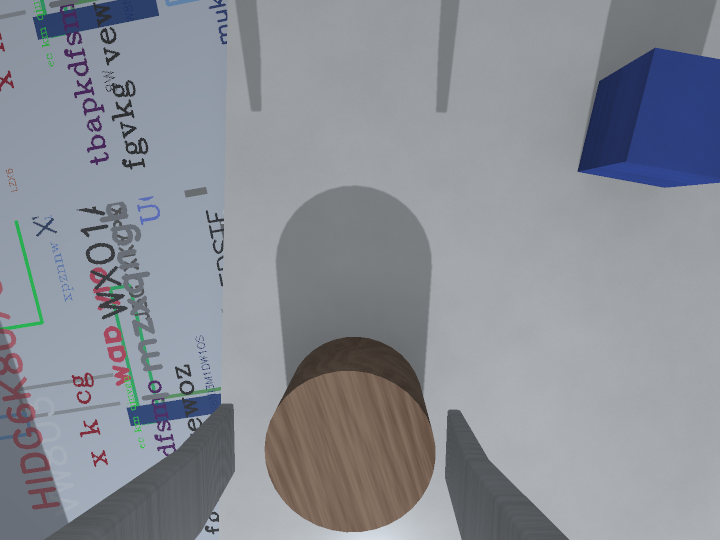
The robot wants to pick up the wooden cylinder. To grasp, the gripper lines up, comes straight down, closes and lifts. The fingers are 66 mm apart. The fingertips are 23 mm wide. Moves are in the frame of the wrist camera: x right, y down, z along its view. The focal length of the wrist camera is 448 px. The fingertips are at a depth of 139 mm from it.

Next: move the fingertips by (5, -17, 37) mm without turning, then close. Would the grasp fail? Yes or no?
Yes

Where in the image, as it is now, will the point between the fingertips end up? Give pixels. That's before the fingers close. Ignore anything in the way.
(355, 362)
